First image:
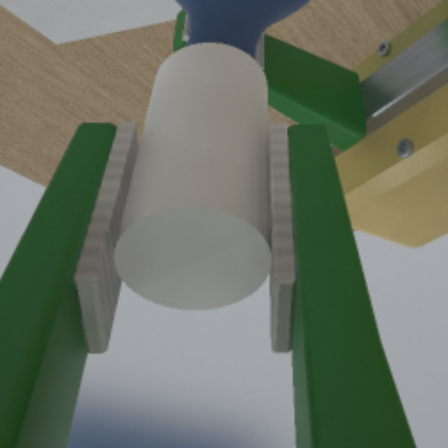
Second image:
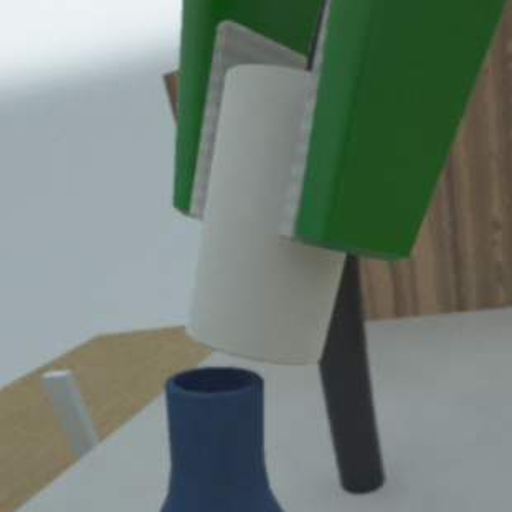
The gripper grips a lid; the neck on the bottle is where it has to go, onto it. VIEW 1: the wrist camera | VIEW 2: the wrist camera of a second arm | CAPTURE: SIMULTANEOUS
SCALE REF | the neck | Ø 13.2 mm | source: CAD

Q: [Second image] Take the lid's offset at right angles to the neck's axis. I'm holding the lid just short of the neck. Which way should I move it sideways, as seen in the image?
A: Left.
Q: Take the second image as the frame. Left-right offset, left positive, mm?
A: -5 mm
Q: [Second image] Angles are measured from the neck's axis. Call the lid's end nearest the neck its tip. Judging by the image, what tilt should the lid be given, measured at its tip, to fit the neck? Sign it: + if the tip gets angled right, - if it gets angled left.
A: 12.2°
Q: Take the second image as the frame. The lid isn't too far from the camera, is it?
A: Yes, it is.
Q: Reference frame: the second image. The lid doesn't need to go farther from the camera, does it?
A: No, it doesn't.
